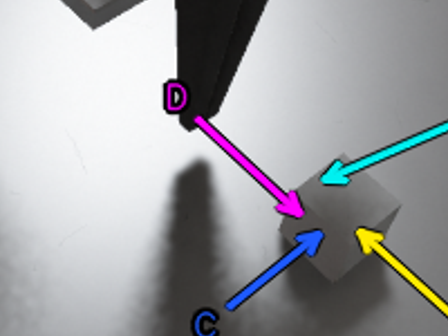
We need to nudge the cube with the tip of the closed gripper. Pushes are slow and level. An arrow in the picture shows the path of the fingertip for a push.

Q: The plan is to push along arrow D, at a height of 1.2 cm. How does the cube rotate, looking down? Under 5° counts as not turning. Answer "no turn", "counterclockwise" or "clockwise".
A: counterclockwise
